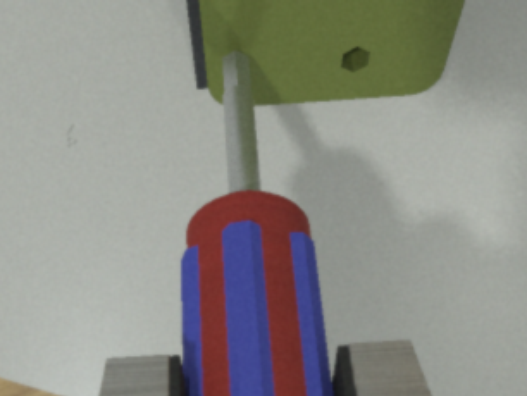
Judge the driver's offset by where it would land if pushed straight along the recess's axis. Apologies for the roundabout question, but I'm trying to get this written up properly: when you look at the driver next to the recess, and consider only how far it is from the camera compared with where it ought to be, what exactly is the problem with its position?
It's too close to the camera
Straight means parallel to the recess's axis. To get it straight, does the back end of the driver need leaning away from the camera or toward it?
Away from the camera
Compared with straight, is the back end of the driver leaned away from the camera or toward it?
Toward the camera
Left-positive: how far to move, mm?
-24.2 mm
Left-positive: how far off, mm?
24.2 mm
